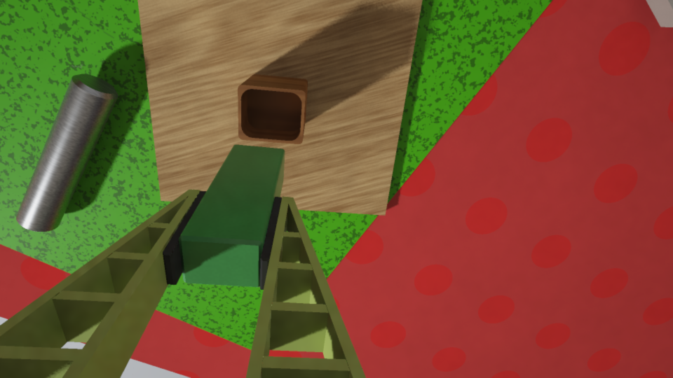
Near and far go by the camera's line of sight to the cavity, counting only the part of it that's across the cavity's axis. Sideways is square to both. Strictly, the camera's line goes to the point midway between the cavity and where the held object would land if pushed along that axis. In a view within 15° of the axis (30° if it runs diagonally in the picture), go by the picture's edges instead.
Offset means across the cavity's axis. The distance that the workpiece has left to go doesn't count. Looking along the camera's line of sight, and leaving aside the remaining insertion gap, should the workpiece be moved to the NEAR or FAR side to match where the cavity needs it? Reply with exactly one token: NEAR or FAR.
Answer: NEAR

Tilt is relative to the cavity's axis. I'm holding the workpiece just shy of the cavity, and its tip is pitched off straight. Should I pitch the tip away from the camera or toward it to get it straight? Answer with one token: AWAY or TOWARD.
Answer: AWAY

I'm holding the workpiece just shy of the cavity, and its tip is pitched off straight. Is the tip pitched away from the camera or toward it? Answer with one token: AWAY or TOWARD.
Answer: TOWARD
